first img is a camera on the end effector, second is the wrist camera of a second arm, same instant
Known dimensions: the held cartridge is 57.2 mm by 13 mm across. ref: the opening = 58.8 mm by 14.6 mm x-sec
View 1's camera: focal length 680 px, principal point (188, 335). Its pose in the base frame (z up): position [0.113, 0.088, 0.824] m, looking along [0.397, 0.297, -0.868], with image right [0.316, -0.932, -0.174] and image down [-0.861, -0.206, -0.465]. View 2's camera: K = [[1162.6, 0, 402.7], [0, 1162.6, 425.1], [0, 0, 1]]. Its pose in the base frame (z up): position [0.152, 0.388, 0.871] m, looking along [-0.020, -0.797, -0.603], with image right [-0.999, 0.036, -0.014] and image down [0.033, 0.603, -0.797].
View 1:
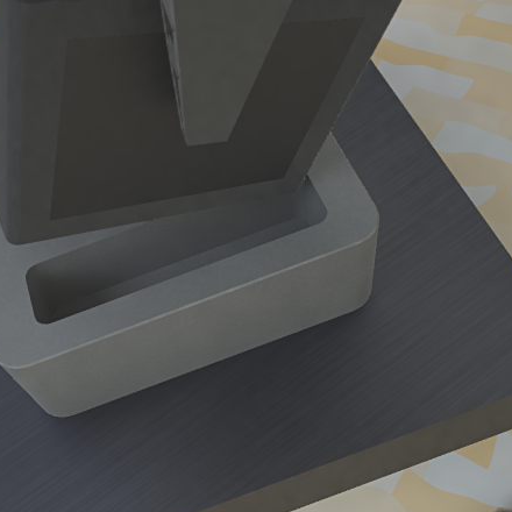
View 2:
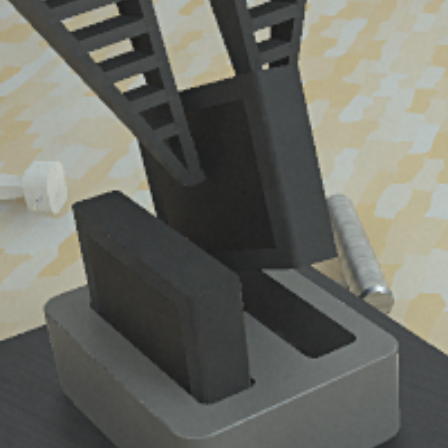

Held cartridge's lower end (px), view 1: (155, 188)
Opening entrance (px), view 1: (173, 244)
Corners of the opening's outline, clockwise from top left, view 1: (23, 268), (302, 164), (332, 218), (37, 328)
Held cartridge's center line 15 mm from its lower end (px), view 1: (173, 126)
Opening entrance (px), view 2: (268, 300)
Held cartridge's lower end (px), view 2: (249, 265)
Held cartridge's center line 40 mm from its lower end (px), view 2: (211, 99)
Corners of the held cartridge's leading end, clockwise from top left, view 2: (167, 274), (208, 262), (341, 255), (297, 269)
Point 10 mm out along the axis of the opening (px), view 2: (265, 266)
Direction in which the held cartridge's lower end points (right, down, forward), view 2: [0.19, 0.94, 0.27]
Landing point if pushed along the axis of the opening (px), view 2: (253, 306)
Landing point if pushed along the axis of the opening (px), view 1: (168, 227)
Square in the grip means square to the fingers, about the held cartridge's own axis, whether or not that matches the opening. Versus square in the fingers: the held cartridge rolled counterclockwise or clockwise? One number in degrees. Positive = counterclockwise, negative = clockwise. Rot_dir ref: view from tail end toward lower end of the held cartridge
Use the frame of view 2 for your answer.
15
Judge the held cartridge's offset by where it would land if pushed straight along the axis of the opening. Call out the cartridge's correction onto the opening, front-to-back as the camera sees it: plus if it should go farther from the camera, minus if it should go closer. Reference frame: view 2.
+1.9 mm
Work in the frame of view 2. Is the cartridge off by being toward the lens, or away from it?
Toward the lens, 1.9 mm.
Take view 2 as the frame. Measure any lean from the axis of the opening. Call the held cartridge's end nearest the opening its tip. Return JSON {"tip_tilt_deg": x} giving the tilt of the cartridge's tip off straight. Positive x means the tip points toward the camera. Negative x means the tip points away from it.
{"tip_tilt_deg": 23}
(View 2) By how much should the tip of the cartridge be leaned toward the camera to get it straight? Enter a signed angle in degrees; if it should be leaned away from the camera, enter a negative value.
-23°
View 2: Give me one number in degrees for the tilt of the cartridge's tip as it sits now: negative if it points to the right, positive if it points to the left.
-7°
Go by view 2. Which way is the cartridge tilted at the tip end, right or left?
Right
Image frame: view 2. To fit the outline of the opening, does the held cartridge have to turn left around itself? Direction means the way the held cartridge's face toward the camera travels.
Yes
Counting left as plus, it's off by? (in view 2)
3.8 mm
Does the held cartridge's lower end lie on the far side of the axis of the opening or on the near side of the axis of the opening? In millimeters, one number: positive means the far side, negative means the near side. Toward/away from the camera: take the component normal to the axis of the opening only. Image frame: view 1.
4.3
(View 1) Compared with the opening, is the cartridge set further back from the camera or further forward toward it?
Further back
